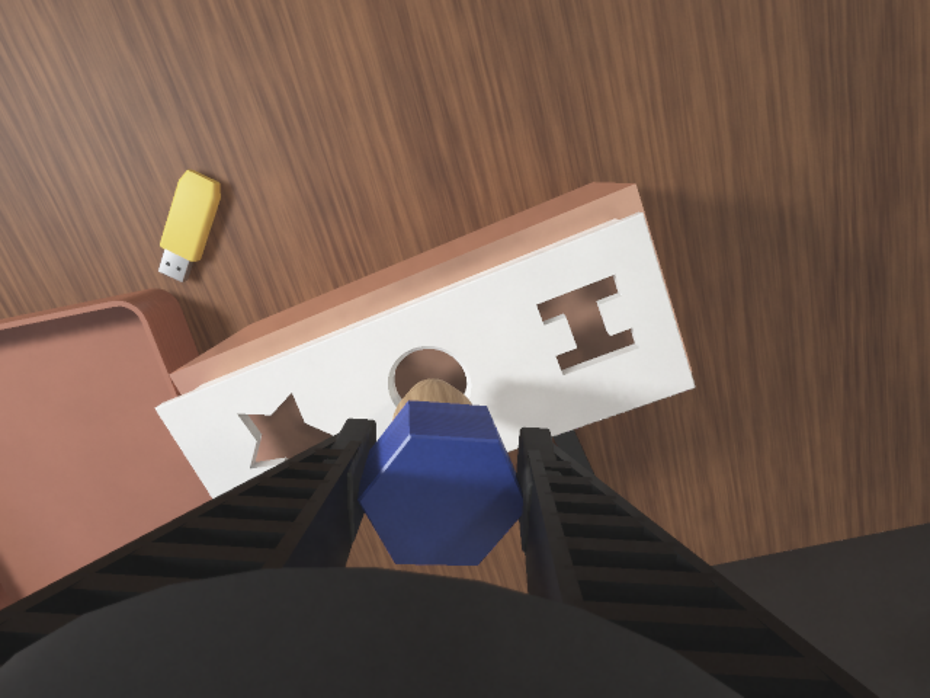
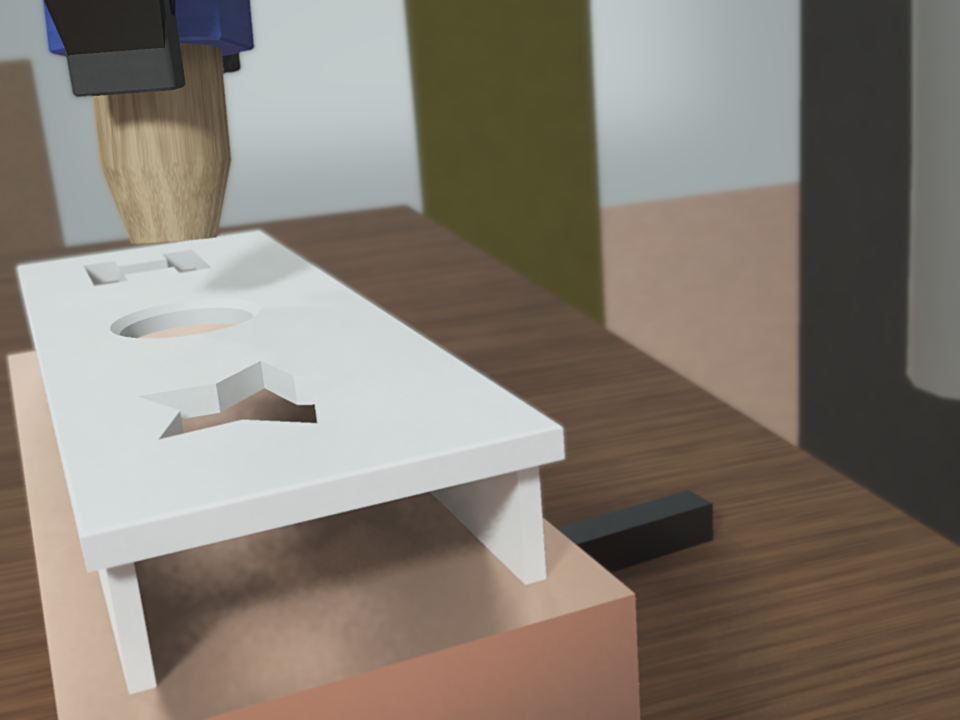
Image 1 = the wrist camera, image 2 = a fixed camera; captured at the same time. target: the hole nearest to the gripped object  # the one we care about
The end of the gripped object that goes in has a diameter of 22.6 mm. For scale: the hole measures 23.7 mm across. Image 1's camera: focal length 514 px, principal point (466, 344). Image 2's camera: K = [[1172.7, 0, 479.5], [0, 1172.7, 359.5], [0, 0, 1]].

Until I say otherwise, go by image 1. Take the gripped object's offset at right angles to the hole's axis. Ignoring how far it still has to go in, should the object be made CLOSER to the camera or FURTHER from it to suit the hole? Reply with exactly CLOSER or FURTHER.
FURTHER

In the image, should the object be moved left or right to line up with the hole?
Left

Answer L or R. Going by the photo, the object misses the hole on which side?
R

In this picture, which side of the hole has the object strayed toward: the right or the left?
It has strayed toward the right.

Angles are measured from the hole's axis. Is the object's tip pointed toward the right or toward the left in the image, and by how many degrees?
Toward the left, 9°

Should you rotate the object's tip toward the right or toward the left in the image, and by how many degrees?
Toward the right, 9°
